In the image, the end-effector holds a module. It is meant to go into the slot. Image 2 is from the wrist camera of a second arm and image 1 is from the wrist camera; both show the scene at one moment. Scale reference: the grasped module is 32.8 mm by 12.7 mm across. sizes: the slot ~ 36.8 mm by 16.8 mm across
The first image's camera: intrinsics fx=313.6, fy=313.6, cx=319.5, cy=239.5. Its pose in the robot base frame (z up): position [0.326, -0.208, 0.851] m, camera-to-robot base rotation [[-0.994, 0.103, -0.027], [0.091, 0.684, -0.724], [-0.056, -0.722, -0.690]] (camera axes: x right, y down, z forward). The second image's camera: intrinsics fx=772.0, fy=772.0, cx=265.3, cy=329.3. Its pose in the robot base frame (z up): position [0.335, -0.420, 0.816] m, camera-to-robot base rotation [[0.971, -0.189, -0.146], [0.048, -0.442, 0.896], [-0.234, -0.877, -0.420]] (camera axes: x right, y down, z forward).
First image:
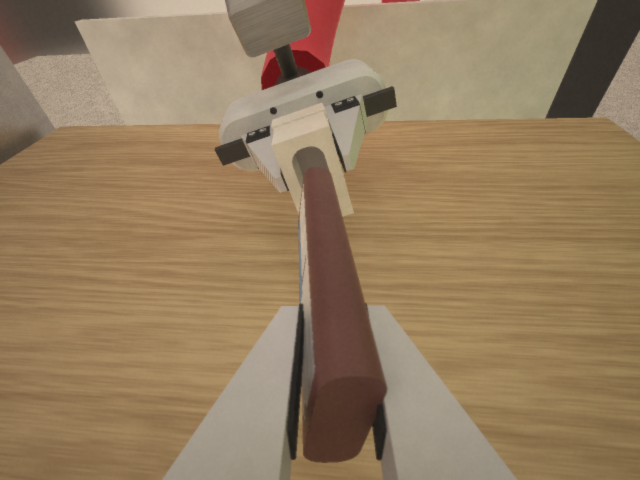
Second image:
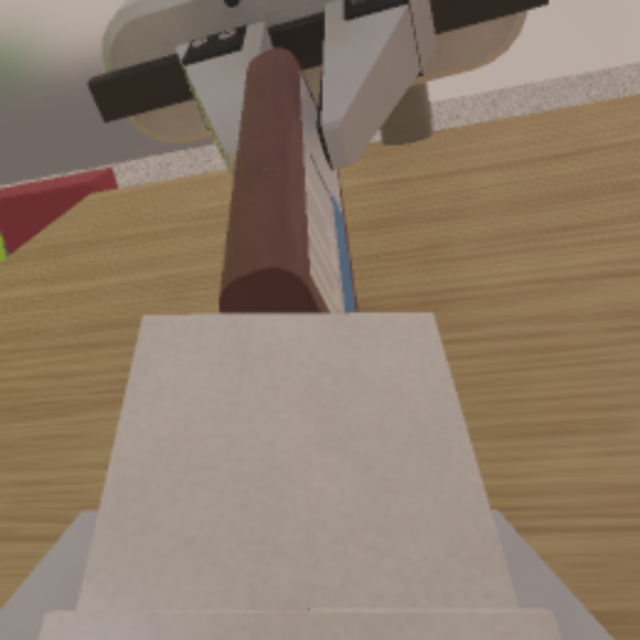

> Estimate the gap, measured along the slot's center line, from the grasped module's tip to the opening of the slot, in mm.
22

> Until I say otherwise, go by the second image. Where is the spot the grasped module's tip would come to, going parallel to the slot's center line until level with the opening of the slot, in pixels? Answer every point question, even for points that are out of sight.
x=304, y=480

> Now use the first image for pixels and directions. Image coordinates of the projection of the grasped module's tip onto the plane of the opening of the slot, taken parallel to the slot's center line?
x=311, y=182

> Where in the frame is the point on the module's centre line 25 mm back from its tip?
x=317, y=229

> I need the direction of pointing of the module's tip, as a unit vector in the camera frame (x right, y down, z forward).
[-0.07, -0.55, 0.83]

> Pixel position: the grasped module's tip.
x=314, y=201

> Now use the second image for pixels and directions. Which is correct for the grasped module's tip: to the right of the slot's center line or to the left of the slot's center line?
right

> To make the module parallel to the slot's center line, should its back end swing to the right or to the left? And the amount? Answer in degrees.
1 degree left

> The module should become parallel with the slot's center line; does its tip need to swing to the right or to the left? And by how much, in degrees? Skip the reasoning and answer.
1 degree right

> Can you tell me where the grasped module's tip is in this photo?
x=298, y=363

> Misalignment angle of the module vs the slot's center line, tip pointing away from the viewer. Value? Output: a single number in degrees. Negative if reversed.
-1

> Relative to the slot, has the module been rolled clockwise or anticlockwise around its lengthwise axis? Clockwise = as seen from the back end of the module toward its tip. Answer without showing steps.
clockwise

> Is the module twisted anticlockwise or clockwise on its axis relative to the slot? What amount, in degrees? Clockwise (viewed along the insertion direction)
25 degrees clockwise

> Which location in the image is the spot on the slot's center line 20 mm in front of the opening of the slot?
x=284, y=373

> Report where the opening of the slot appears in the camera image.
x=286, y=481

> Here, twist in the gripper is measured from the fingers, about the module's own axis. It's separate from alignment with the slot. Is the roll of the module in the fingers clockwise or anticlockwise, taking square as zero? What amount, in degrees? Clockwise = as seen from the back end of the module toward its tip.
9 degrees clockwise

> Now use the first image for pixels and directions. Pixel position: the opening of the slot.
x=315, y=181

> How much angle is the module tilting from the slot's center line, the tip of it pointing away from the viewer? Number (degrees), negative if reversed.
-1
